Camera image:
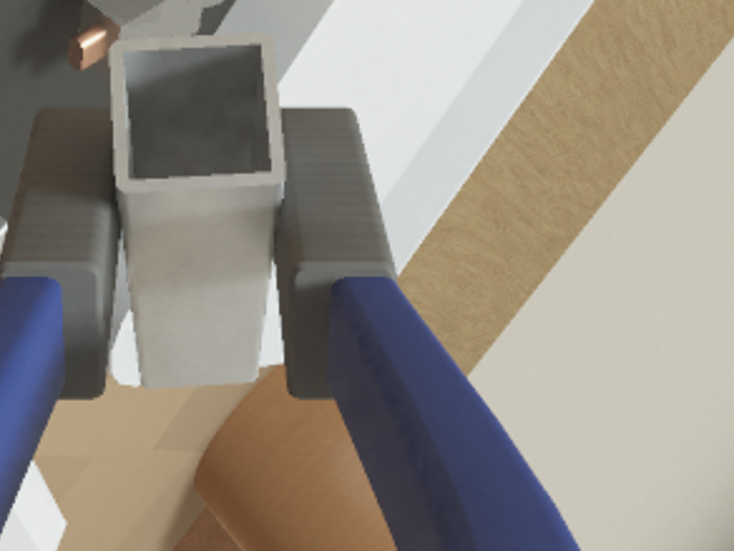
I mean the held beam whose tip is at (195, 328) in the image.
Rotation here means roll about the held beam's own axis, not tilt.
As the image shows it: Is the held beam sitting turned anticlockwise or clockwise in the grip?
Anticlockwise
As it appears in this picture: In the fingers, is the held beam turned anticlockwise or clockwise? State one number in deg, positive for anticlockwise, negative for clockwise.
4
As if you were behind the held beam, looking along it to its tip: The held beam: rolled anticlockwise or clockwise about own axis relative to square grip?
Anticlockwise
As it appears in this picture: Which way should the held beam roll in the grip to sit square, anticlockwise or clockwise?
Clockwise
